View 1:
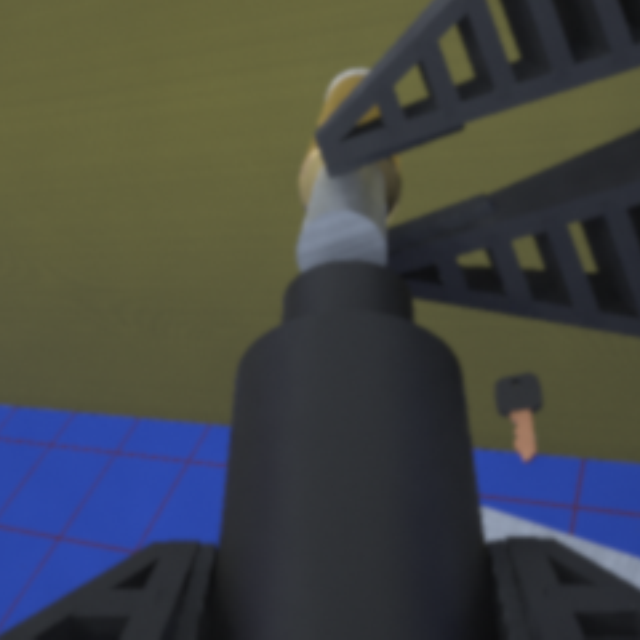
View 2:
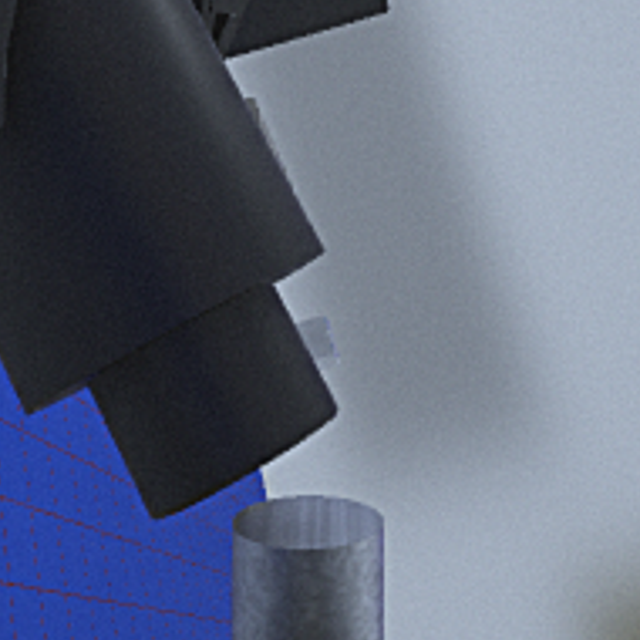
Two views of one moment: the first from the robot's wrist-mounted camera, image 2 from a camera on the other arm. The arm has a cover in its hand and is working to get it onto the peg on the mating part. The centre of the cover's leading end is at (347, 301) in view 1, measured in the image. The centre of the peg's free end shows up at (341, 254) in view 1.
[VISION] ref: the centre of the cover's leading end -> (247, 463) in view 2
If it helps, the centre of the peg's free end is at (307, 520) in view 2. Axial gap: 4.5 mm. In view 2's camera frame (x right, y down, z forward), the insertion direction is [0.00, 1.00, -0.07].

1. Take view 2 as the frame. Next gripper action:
Swing the cover's back end 28.1° right and 9.9° toward the camera, pivoting on its leading end. Move the cover 5.1 mm right and 1.0 mm toward the camera. Then guide it straight on.
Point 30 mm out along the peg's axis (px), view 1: (329, 349)
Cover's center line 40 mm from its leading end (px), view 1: (353, 629)
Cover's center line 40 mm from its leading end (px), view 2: (46, 61)
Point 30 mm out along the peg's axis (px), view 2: (307, 163)
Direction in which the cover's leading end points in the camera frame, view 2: [0.48, 0.86, -0.19]
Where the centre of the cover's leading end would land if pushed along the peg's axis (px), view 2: (247, 517)
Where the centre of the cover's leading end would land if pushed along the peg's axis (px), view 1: (349, 289)
